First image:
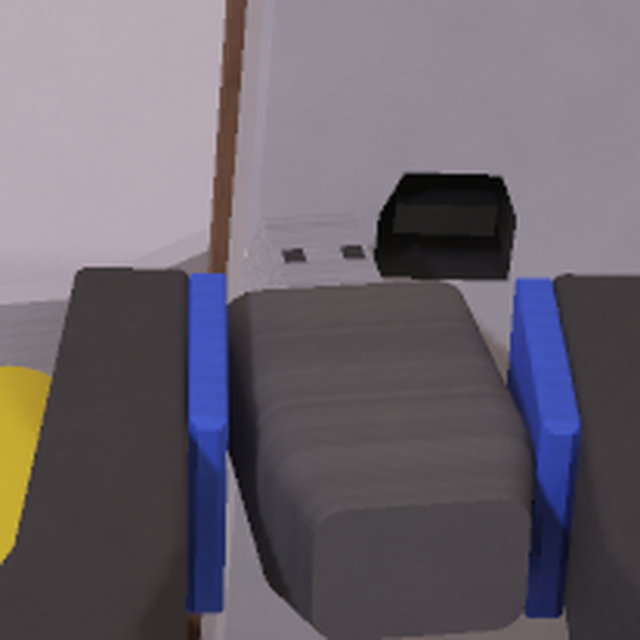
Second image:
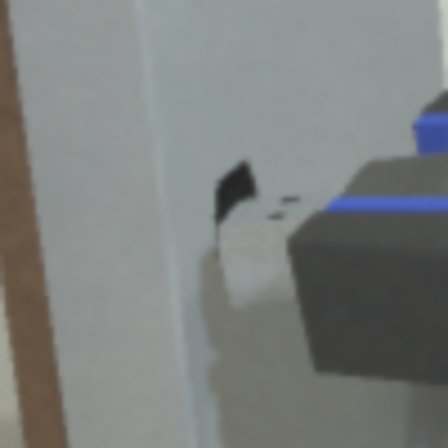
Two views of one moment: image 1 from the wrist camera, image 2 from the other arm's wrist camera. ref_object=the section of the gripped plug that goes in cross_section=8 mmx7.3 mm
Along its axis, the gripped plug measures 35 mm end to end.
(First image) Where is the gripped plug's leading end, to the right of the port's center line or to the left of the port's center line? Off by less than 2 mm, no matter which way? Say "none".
left

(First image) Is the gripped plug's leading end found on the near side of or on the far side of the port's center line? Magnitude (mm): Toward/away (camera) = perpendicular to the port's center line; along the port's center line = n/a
near side, 2 mm

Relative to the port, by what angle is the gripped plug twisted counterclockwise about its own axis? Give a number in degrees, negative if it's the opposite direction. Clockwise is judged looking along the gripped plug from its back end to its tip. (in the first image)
2

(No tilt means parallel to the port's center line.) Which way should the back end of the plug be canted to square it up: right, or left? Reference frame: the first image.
It should be canted left.

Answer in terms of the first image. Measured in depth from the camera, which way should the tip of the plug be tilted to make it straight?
Toward the camera

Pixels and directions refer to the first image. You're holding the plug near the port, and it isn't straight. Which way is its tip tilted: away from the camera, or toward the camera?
away
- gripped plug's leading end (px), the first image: (306, 268)
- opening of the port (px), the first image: (446, 227)
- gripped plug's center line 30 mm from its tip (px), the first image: (401, 518)
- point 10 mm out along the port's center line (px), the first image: (461, 321)
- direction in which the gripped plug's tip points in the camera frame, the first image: [-0.13, -0.48, 0.87]
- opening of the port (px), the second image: (236, 207)
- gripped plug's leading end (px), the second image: (237, 250)
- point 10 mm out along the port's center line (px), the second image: (328, 216)
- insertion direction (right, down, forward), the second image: [-0.92, -0.03, 0.40]
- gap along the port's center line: 5 mm
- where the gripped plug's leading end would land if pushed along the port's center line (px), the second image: (189, 245)
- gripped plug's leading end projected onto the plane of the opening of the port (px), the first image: (302, 221)
